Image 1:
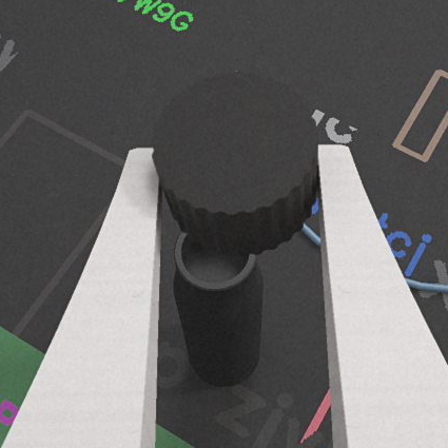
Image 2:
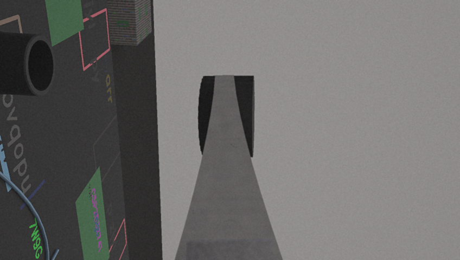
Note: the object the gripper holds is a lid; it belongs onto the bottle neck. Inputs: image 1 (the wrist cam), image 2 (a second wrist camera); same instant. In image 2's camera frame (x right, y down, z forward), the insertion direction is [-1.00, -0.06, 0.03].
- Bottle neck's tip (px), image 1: (215,250)
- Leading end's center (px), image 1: (242,187)
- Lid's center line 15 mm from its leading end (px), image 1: (235,145)
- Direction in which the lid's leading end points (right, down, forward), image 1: [0.07, 0.47, 0.88]
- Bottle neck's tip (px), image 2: (41,65)
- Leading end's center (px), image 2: (204,116)
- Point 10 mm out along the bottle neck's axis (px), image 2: (69,67)
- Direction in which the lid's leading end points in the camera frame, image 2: [-1.00, -0.01, 0.09]
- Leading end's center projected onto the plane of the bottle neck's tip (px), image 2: (38,105)
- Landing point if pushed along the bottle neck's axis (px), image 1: (243,295)
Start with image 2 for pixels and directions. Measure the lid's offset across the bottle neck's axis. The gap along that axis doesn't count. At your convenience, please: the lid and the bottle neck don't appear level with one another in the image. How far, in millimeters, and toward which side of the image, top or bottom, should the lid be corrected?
Toward the top, 14.2 mm
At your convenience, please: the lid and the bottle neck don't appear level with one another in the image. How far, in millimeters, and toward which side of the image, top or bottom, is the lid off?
Toward the bottom, 14.2 mm
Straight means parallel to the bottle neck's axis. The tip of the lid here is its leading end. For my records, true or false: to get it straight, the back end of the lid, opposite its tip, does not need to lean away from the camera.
False
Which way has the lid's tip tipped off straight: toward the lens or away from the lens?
Away from the lens, by 3°.
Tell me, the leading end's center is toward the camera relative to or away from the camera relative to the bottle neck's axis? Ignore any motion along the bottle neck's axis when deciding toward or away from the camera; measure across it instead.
Toward
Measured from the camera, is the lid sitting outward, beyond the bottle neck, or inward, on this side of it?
Inward
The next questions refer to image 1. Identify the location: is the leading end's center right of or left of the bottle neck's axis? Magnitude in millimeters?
Right, 6.7 mm
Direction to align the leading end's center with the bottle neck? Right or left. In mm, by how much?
Left, 6.7 mm
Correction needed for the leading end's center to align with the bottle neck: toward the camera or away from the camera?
Away
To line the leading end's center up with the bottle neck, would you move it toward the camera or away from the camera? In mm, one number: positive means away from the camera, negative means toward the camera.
12.6
